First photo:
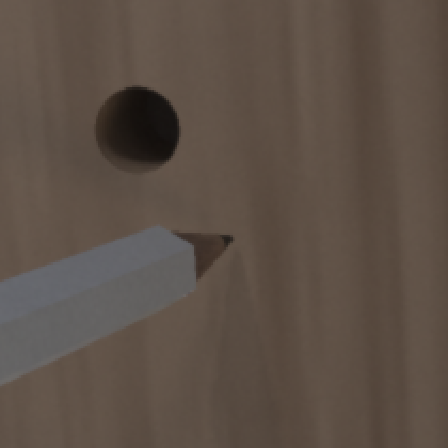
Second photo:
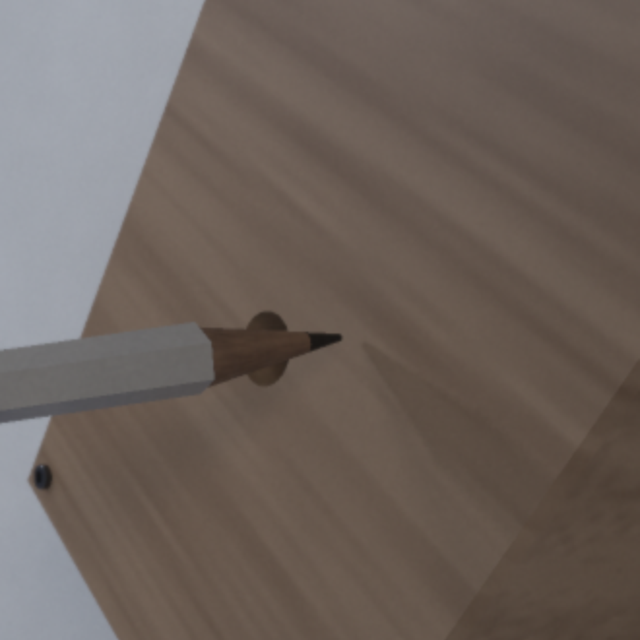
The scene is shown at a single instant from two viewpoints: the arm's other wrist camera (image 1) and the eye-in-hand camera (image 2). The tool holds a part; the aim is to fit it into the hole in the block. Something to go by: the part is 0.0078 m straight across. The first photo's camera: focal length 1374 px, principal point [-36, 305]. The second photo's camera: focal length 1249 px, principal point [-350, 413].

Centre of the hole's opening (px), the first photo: [137, 130]
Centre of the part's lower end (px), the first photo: [229, 238]
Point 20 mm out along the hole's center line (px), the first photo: [80, 159]
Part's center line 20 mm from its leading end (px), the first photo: [138, 276]
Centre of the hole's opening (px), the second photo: [265, 348]
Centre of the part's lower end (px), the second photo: [340, 337]
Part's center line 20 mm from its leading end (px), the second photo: [155, 364]
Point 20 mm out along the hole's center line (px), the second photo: [108, 345]
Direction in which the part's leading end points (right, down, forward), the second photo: [0.99, -0.14, 0.01]
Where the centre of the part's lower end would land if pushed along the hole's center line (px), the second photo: [353, 337]
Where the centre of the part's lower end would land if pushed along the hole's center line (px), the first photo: [232, 235]
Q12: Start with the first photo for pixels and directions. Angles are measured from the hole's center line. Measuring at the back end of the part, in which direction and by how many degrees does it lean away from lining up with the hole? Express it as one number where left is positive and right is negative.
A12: +13°
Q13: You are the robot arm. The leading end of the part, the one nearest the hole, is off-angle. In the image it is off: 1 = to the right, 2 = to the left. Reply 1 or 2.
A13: 1
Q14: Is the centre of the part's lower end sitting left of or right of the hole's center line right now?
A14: Right
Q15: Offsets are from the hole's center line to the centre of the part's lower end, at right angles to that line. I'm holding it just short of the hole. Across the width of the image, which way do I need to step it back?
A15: To the left.
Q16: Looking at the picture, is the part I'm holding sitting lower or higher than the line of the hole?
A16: lower
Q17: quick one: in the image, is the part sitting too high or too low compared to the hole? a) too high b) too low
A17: b
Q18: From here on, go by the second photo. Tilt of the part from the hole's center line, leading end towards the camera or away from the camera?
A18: Towards
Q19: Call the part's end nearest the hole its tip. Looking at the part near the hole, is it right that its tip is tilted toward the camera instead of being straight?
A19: Yes
